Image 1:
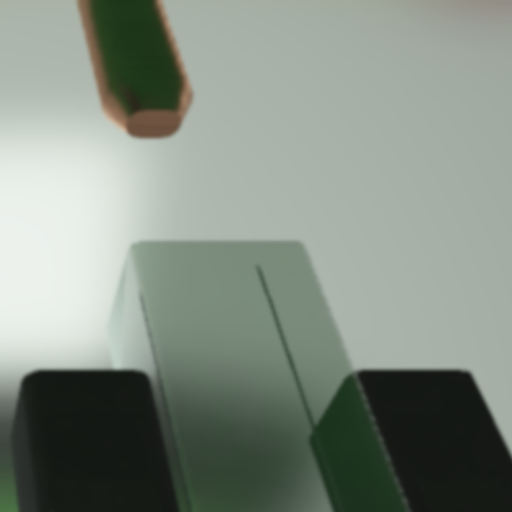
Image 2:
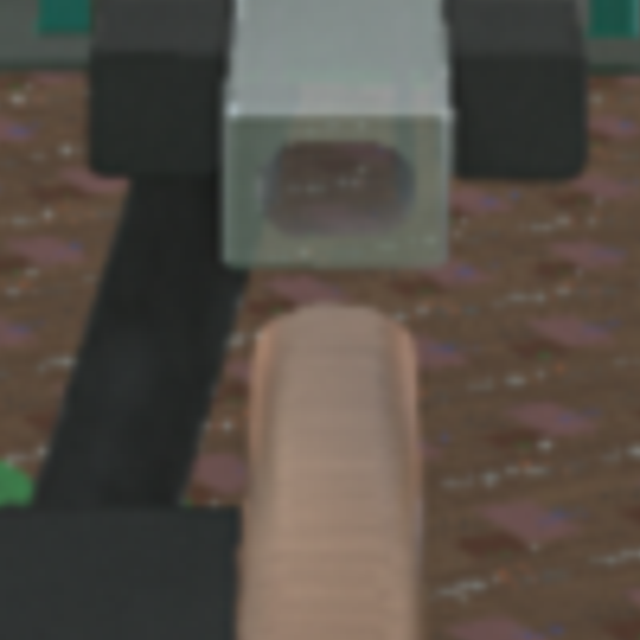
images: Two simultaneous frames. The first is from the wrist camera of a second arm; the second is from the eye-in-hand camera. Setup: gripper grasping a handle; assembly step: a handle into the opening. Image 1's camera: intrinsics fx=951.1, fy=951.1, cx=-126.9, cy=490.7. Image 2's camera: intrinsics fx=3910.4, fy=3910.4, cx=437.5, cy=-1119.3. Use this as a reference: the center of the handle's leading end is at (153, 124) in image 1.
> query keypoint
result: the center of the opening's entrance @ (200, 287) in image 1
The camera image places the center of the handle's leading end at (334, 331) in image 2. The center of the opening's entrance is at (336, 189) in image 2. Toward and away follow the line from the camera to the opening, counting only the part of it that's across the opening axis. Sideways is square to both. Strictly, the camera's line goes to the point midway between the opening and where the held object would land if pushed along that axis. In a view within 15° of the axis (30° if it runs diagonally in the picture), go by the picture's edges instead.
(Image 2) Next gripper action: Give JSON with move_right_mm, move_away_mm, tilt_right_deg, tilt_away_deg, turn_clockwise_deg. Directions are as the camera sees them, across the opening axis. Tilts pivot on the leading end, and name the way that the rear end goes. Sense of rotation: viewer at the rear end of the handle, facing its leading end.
{"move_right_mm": 0.0, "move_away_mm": 0.0, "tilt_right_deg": 0, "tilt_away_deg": 0, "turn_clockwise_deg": 0}

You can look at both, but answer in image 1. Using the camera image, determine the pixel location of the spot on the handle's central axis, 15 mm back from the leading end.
(131, 45)

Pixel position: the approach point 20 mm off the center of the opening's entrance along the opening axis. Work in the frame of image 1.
(160, 149)

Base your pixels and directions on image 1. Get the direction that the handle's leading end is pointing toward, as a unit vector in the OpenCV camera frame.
[0.00, 0.82, -0.58]

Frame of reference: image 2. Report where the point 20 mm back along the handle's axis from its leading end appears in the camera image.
(333, 473)

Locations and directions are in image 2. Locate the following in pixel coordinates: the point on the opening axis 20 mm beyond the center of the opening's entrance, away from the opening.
(335, 305)

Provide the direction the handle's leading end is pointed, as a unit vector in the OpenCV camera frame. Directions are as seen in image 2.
[-0.02, -0.02, 1.00]

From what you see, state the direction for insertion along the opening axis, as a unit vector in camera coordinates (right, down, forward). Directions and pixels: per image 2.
[-0.02, -0.02, 1.00]

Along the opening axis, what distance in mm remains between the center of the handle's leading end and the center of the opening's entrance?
24.2 mm

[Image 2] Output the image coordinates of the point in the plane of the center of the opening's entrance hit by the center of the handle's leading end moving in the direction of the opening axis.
(336, 189)

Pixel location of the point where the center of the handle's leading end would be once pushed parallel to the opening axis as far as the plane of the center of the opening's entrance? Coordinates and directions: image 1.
(200, 287)
